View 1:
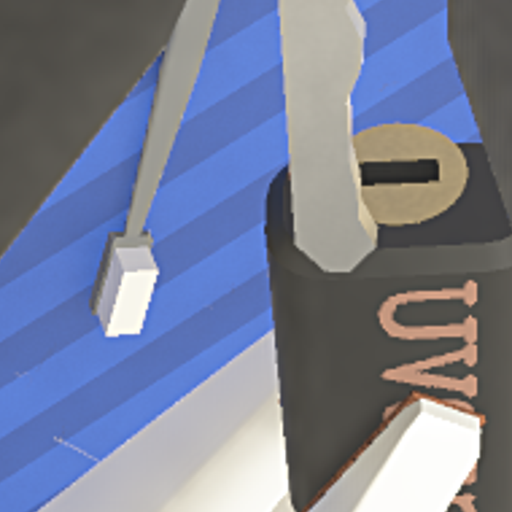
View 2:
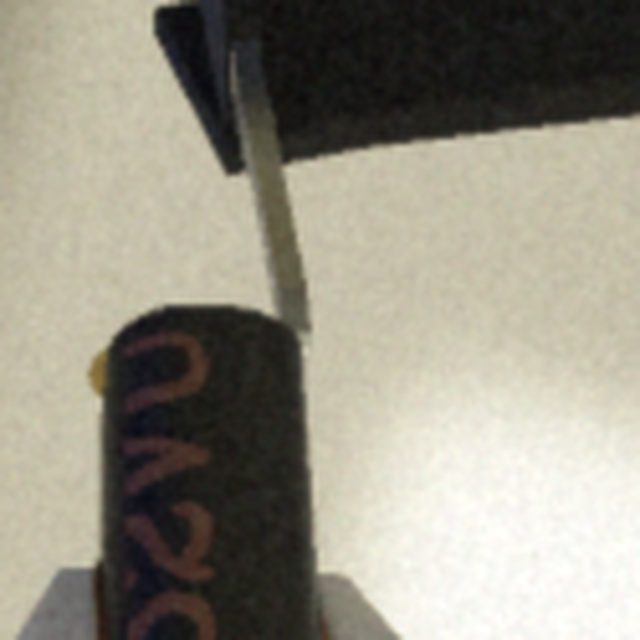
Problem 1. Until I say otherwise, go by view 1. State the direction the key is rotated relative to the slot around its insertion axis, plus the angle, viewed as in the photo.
clockwise, 6.7°
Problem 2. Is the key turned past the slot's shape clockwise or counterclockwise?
clockwise
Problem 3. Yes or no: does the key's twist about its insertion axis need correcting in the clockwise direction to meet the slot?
No
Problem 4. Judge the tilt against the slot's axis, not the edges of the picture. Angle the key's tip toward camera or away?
away
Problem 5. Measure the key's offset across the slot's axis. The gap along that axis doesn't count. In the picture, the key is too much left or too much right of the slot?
Too much left
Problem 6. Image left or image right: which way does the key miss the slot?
Image left
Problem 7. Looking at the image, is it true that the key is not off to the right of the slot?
Yes
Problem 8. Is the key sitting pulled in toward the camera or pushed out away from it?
Pulled in toward the camera, 10.9 mm.
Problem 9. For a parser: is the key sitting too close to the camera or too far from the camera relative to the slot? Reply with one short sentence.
It is too close to the camera.
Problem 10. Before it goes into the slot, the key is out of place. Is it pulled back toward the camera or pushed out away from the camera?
Pulled back
